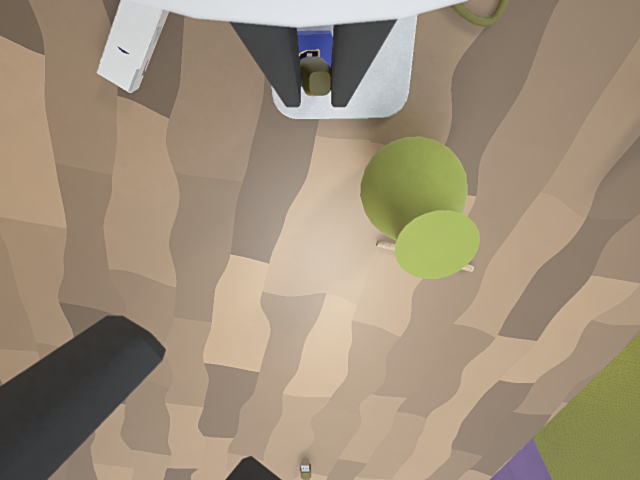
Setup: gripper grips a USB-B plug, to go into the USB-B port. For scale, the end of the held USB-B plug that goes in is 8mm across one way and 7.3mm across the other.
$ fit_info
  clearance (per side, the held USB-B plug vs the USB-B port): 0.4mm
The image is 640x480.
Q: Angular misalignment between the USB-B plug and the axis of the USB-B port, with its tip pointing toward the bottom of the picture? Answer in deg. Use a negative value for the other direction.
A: 0
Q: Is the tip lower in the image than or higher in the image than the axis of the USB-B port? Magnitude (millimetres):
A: 0 mm
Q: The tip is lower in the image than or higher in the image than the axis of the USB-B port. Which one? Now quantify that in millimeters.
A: 0 mm
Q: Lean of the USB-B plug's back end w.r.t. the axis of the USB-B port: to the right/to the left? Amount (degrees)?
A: 9° right
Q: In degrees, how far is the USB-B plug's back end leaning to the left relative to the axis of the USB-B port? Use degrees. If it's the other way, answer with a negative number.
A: -9
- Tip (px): x=308, y=66
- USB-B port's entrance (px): x=309, y=61
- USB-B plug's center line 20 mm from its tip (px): x=315, y=76
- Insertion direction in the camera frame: [0.00, -0.56, 0.83]
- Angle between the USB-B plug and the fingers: 35°
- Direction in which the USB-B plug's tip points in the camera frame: [-0.15, -0.55, 0.82]
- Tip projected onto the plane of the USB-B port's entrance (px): x=309, y=61
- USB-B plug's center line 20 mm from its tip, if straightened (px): x=307, y=77
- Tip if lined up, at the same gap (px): x=308, y=66
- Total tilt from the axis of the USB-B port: 9°
